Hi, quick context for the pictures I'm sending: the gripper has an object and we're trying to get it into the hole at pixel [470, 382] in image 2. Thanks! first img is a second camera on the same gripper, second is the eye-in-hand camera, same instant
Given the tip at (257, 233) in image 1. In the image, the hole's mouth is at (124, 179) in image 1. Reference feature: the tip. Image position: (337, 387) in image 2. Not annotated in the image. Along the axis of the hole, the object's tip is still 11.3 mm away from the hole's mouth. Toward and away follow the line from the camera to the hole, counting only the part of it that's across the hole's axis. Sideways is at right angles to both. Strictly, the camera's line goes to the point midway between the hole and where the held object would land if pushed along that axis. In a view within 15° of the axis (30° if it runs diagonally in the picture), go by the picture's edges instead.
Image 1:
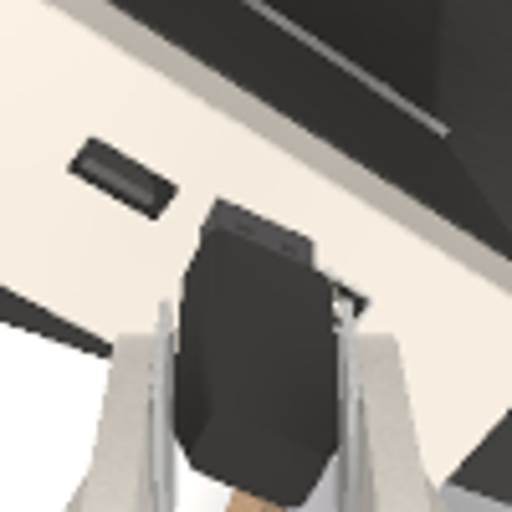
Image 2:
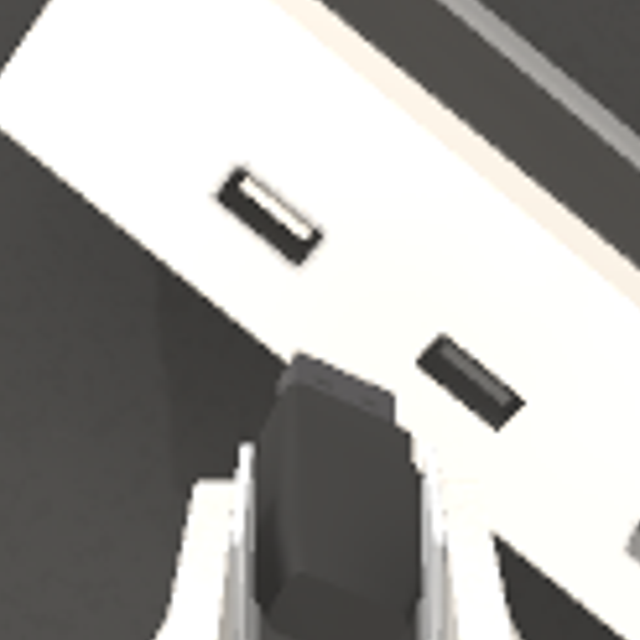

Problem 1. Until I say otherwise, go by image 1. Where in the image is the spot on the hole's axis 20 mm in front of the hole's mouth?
(149, 265)
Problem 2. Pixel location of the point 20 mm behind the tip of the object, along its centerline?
(257, 317)
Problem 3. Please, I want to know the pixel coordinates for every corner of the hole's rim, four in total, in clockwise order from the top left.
(91, 134), (181, 187), (155, 222), (64, 170)
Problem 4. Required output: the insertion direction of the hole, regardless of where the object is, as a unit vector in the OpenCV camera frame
[-0.20, -0.49, 0.85]
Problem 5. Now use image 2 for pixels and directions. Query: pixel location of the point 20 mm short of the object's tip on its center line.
(336, 472)
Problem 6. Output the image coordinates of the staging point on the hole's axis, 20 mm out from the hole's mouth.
(444, 447)
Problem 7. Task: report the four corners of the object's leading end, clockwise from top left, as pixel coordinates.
(296, 348), (395, 392), (376, 425), (278, 382)
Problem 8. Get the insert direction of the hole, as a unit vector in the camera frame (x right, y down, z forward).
[0.20, -0.34, 0.92]
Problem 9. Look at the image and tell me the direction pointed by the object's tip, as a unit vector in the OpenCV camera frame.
[0.00, -0.43, 0.90]
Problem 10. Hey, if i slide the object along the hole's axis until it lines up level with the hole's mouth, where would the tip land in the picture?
(357, 354)
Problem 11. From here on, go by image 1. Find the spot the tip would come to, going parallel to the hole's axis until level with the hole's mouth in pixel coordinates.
(237, 187)
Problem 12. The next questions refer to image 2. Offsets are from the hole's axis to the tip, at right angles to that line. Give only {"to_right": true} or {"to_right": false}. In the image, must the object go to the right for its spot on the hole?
{"to_right": true}
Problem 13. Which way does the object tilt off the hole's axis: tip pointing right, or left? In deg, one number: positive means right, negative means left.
-12.6
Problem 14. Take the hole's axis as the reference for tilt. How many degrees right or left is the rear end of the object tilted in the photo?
12.6° right.
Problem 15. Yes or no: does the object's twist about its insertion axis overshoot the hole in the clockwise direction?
No
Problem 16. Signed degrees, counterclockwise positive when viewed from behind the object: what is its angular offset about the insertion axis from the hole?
+11.2
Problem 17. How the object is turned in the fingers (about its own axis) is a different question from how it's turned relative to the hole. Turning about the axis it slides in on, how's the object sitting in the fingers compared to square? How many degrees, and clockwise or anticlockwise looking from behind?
26.2 degrees clockwise
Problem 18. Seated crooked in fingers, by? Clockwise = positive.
+26.2°
